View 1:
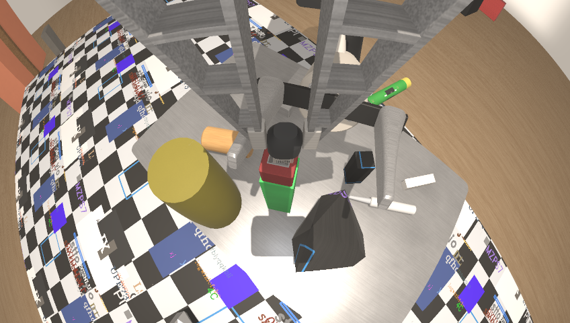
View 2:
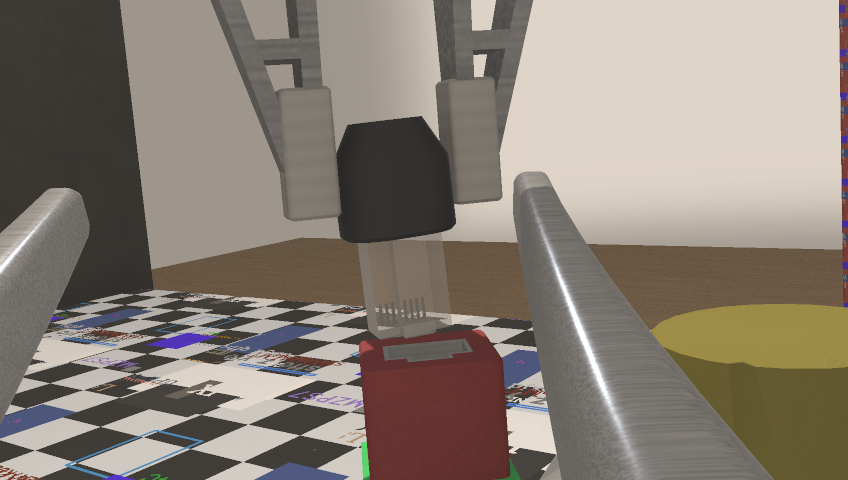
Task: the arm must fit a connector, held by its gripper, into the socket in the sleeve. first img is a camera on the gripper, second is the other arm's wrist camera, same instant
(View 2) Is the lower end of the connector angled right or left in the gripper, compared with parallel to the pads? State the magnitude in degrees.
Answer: Right, 2.5°

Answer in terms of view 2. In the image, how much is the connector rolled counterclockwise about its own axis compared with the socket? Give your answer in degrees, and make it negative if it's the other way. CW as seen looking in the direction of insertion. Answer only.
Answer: 12.3

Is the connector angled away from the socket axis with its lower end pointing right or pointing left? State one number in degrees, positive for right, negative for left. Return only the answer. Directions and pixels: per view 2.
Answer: 2.4

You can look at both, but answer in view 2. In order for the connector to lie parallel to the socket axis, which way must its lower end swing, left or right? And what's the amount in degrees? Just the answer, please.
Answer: Left, 2.4°

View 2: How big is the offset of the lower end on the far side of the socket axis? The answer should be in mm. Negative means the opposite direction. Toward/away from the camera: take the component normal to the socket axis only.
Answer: 0.0
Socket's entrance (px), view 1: (279, 159)
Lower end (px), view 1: (282, 157)
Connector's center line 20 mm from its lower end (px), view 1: (284, 142)
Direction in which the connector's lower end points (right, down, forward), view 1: [-0.04, 0.37, 0.93]
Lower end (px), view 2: (410, 329)
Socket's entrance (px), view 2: (426, 349)
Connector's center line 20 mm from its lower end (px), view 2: (394, 201)
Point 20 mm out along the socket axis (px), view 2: (416, 221)
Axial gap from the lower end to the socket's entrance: 3.4 mm
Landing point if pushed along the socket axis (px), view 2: (411, 350)
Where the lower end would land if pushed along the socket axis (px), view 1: (282, 160)
